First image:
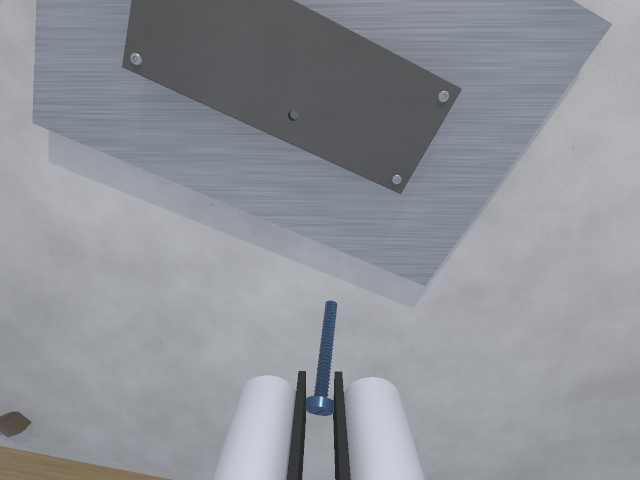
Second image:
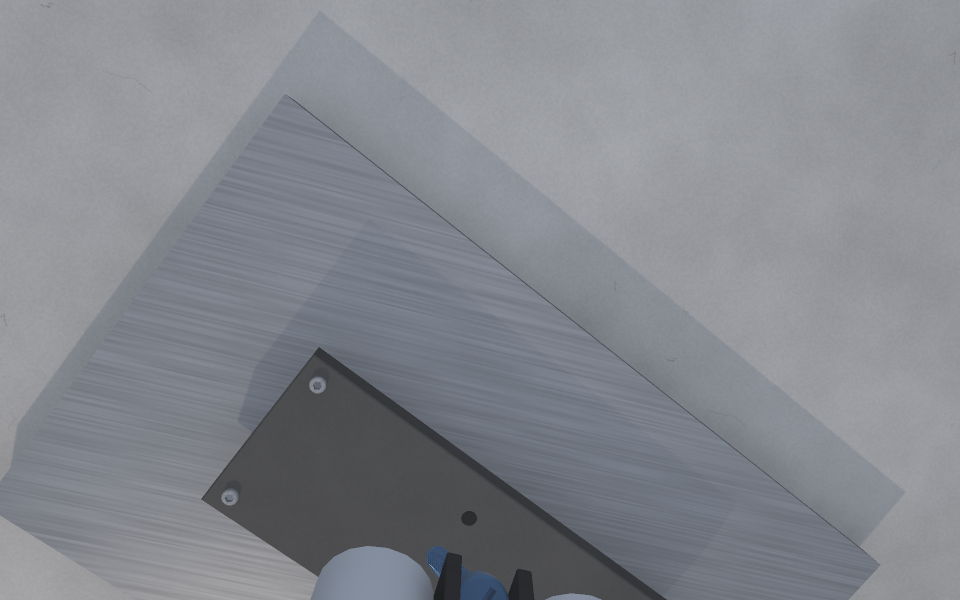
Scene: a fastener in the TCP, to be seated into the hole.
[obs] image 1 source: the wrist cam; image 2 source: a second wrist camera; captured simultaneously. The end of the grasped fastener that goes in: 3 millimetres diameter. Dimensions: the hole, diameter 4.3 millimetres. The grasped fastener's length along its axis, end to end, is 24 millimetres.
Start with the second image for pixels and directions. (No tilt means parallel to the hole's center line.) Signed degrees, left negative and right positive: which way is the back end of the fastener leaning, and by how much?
+11°
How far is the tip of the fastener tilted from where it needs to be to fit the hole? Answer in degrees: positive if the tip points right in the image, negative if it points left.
-11°
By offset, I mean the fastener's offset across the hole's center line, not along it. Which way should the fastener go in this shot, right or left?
It should go right.
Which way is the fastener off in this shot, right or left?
It's off to the left.
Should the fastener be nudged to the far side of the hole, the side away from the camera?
Yes
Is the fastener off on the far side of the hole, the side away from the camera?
No
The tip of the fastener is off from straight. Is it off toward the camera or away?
away
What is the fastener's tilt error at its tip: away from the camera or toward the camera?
The tip is off by 20° away from the camera.
